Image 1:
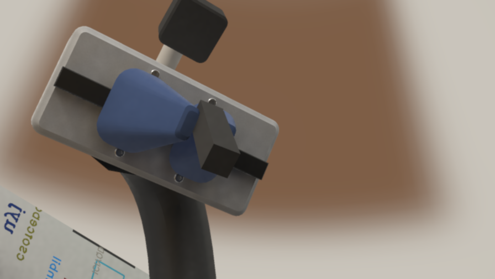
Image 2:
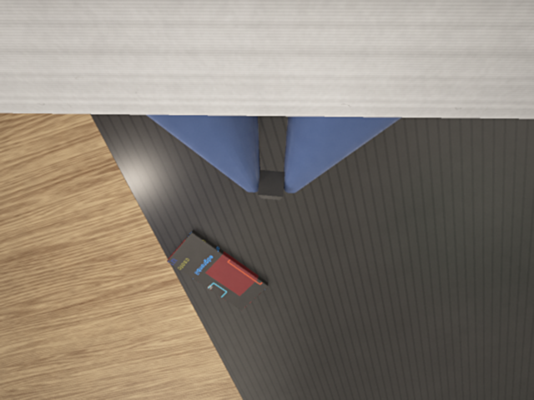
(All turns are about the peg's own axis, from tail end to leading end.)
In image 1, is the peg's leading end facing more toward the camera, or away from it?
Toward

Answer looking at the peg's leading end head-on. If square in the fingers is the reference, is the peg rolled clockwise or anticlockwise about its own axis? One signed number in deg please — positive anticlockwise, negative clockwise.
+4

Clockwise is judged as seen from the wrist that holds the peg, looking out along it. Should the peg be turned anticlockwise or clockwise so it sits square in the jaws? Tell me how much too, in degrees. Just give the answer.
Anticlockwise, 4°

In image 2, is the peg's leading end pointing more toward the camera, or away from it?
Away
